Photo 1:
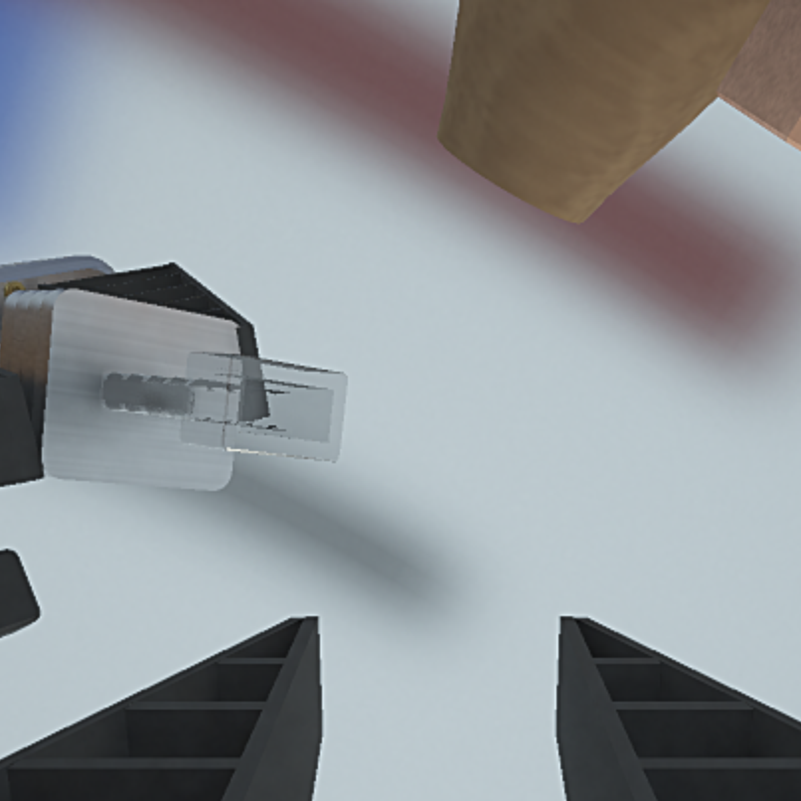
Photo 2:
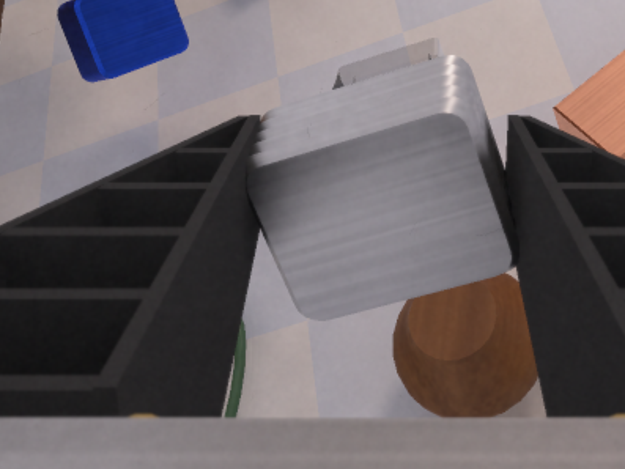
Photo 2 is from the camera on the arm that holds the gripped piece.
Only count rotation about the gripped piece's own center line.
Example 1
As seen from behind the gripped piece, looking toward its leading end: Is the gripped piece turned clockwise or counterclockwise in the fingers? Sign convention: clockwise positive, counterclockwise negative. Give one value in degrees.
-19
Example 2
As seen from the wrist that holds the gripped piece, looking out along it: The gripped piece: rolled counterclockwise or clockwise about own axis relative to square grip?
counterclockwise
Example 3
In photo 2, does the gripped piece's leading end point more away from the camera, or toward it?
away
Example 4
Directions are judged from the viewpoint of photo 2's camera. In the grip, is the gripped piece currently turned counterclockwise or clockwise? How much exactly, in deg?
counterclockwise, 19 degrees
